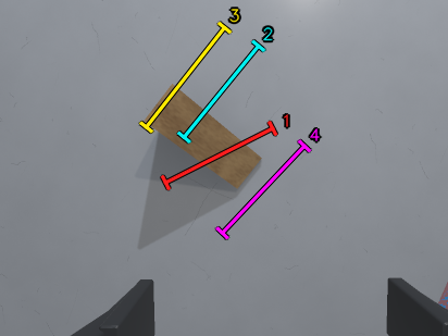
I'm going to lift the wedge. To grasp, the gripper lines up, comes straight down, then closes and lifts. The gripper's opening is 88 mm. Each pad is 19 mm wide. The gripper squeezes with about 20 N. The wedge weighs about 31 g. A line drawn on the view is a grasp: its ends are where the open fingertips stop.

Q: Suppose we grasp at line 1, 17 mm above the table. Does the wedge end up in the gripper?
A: No
